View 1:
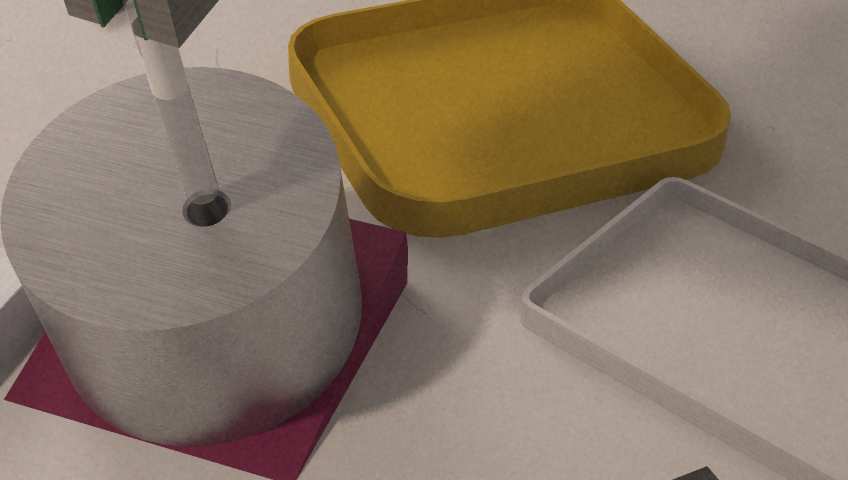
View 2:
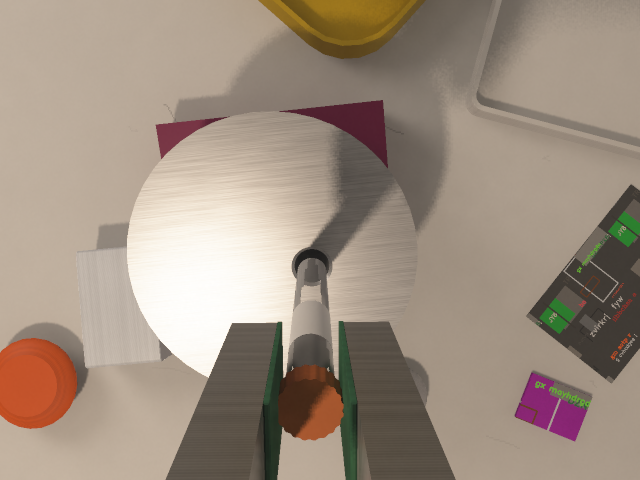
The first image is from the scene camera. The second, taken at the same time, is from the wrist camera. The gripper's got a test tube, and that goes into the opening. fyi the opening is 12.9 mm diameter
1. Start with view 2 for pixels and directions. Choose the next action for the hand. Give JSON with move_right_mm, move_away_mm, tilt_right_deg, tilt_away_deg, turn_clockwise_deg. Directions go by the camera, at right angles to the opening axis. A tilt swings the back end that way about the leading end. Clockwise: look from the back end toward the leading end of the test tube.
{"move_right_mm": 0.0, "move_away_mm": 0.3, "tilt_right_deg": 0, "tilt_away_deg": 0, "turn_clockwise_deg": 0}
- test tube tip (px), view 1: [202, 192]
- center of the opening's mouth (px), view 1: [206, 207]
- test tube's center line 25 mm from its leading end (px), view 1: [185, 137]
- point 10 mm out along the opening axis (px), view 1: [200, 187]
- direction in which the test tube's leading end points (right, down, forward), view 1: [0.07, 0.61, 0.79]
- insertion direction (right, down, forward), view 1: [0.06, 0.61, 0.79]
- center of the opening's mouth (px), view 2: [311, 266]
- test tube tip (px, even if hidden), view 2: [311, 271]
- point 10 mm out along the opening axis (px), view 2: [312, 274]
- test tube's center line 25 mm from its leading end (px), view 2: [311, 293]
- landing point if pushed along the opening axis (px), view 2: [311, 265]
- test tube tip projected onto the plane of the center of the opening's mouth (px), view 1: [207, 207]
